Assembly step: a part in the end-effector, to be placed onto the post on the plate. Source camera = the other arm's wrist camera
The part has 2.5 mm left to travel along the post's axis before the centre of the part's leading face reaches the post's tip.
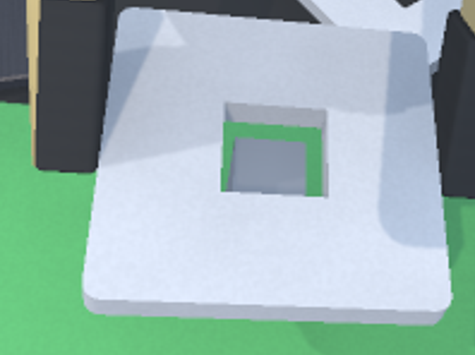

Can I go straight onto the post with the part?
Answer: Yes. It's lined up and straight, so guide it straight on.
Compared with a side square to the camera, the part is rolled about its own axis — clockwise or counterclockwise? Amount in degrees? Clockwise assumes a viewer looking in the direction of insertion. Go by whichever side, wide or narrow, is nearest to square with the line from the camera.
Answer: counterclockwise, 9 degrees
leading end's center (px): (271, 166)
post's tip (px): (270, 169)
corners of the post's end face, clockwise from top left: (235, 137), (305, 142), (306, 203), (232, 198)
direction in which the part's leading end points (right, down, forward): [-0.20, 0.59, 0.78]
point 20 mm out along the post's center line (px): (289, 86)
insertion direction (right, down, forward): [-0.21, 0.60, 0.77]
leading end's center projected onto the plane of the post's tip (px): (269, 176)
